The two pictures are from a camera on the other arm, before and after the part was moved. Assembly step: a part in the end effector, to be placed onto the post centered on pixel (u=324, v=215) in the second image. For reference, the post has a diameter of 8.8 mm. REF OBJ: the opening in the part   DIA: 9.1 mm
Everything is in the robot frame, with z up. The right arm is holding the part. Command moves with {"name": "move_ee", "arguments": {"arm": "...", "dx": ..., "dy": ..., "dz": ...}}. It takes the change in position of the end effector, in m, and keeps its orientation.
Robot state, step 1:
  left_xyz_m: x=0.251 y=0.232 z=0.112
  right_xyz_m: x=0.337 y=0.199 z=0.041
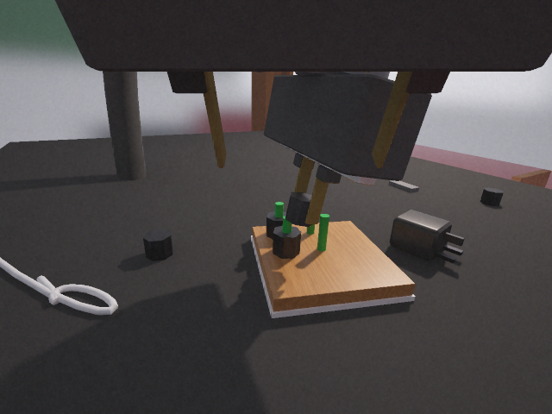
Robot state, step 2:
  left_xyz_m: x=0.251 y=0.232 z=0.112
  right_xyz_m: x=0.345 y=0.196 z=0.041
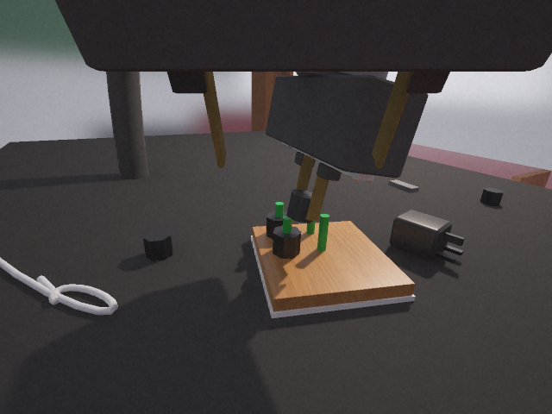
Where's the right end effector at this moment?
x=0.345 y=0.196 z=0.041
